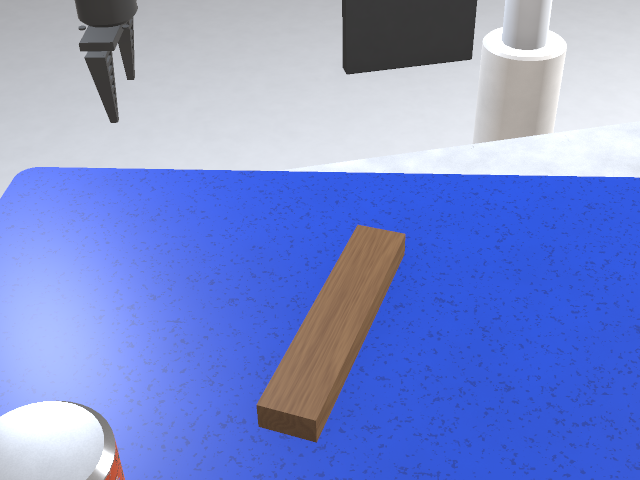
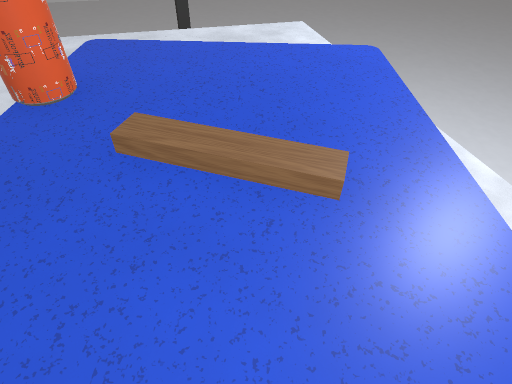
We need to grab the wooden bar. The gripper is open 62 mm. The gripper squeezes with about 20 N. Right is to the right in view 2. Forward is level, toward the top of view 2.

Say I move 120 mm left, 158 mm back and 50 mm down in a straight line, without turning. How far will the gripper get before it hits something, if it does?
All the way
